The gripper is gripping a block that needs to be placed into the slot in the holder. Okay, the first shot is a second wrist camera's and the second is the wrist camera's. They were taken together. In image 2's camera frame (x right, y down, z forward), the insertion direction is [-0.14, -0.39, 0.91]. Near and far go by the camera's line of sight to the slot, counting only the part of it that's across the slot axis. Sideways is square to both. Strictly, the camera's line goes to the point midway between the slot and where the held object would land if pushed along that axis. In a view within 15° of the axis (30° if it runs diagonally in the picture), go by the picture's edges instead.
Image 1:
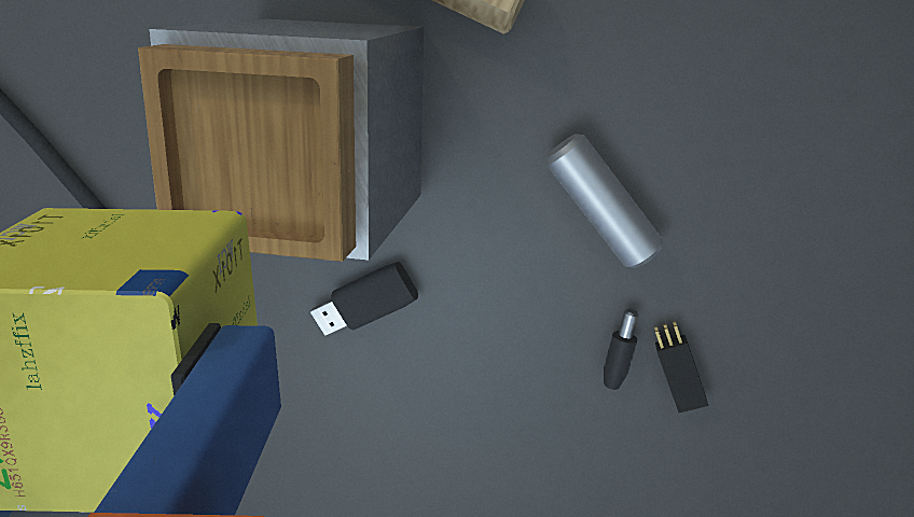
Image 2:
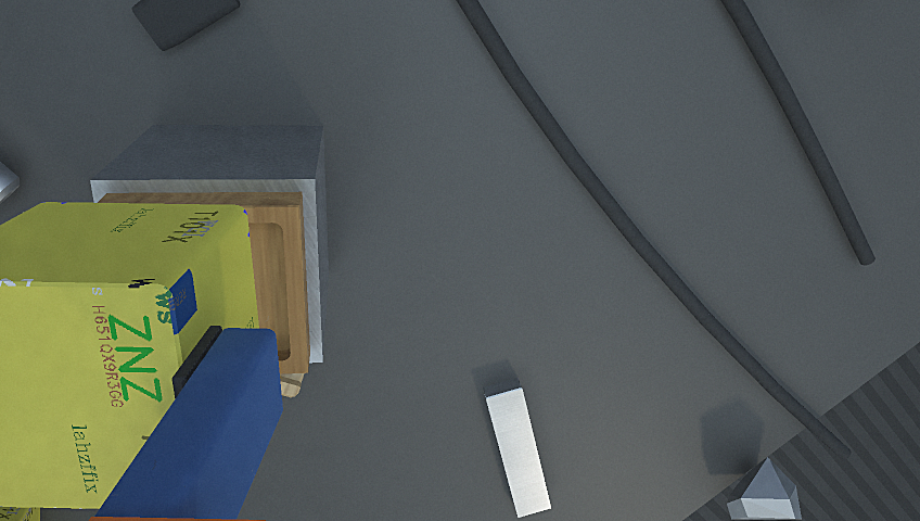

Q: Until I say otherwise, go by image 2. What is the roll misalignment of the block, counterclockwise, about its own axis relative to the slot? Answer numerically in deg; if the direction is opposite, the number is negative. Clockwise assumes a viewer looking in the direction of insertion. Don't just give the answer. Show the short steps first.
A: Across its leading end, its midline runs from x=141, y=205 to x=170, y=383
Matched to the slot, that would run from x=144, y=205 to x=168, y=383
So it's rolled about 1° counterclockwise
Answer: 1

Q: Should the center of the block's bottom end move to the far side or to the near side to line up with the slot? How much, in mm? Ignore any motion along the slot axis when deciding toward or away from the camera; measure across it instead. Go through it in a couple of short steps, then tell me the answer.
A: Image 2: leading end at x=156, y=298, slot at x=207, y=296
Image 1: leading end at x=157, y=303, slot at x=242, y=158
Let g be the gap along the axis, d the offset away from image 2's camera, and s the offset to the right in image 2
s ≈ -10.3 mm
In image 2 it looks 4.1 mm out along the axis: 0.47 g + 0.88 d + 0.05 s = 4.1
In image 1 it looks 30.8 mm out along the axis: 0.49 g - 0.72 d + 0.49 s = 30.8
Solving: g = 45.3 mm, d = -19.0 mm
Answer: 19.0 mm to the far side

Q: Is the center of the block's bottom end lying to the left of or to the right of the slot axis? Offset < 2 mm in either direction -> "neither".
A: Left
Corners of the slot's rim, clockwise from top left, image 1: x=156, y=68, x=319, y=78, x=324, y=243, x=174, y=229
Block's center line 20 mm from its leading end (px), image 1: x=114, y=349
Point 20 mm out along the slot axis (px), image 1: x=205, y=176
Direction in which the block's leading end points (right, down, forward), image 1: [0.02, -0.37, 0.93]
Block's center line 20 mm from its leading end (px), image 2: x=113, y=344
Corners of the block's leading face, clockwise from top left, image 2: x=39, y=203, x=244, y=206, x=263, y=385, x=77, y=381
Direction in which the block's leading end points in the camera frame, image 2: [0.02, -0.37, 0.93]
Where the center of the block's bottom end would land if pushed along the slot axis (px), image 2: x=198, y=224
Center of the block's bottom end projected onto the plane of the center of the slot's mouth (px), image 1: x=249, y=235
